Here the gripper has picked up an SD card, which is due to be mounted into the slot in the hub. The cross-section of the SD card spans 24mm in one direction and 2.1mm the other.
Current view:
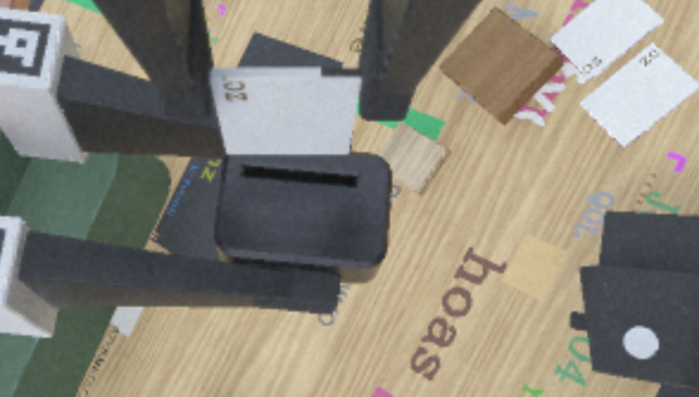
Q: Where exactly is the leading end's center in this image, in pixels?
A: x=287, y=149
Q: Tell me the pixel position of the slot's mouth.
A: x=300, y=174
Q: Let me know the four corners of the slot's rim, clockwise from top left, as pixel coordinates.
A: x=244, y=164, x=358, y=174, x=357, y=185, x=243, y=174
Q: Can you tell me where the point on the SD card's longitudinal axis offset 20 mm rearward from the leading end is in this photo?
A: x=286, y=105
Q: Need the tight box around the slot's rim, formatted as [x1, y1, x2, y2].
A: [243, 164, 358, 185]
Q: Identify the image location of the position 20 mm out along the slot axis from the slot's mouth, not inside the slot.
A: x=302, y=136
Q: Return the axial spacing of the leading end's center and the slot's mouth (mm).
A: 12.0
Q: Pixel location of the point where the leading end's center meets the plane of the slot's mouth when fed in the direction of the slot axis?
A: x=287, y=171
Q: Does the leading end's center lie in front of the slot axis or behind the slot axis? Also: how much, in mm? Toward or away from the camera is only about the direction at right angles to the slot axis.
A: 0.6 mm behind
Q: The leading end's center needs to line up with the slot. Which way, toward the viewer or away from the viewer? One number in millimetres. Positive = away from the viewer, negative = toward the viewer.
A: -0.6
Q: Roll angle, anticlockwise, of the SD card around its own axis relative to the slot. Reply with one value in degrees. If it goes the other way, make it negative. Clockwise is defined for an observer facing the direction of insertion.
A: 6
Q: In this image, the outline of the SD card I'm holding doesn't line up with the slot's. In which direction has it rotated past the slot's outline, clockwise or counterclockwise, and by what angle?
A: Counterclockwise, 6°.
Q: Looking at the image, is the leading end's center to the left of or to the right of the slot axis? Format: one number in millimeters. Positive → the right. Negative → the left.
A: -2.8
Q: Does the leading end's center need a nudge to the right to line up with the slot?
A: Yes
